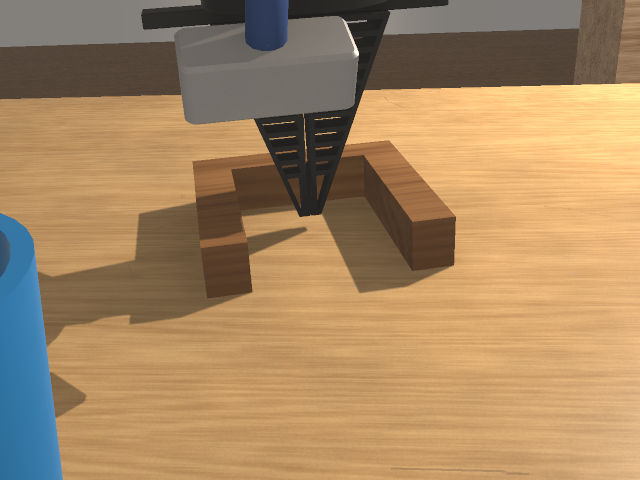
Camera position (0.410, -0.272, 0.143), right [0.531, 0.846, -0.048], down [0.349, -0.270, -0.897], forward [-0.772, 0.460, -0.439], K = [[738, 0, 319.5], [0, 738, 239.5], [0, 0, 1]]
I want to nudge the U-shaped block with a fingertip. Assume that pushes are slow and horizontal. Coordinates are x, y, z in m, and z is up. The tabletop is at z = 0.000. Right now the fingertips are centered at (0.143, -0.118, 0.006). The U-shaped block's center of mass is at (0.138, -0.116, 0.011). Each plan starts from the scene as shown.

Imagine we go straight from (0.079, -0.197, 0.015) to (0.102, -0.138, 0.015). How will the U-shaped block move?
It slides, and turns clockwise by about 10° (seen from above).

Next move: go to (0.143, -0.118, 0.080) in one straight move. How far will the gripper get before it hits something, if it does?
All the way

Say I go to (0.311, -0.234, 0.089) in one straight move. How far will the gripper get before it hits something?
All the way

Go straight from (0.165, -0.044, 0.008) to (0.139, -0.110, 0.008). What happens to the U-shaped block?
It slides along with almost no turn.

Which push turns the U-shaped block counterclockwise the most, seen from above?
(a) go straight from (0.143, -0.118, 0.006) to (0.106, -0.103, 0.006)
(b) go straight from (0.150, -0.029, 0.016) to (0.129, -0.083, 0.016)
(b)

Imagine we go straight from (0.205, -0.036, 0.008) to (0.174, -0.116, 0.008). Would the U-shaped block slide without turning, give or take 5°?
No.

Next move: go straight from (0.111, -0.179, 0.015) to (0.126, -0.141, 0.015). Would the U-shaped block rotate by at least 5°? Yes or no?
No

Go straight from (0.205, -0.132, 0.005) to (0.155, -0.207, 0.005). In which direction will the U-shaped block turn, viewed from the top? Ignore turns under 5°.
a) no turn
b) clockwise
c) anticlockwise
b

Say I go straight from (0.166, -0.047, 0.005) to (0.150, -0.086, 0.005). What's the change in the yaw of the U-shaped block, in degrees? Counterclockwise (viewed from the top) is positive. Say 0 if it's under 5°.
0

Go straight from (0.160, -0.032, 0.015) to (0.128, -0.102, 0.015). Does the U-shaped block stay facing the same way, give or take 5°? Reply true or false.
false

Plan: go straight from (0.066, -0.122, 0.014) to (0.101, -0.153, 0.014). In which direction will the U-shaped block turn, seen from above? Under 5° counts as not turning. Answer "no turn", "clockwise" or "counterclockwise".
counterclockwise

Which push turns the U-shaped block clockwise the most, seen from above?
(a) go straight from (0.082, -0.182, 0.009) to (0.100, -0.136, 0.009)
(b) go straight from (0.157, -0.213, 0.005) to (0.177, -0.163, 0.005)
(a)

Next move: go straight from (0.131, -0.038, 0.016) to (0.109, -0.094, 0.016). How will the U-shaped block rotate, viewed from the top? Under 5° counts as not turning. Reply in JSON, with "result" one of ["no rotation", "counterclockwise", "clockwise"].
{"result": "counterclockwise"}

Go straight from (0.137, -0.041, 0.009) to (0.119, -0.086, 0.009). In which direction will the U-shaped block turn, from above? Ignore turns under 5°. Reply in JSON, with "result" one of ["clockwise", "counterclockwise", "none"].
{"result": "counterclockwise"}
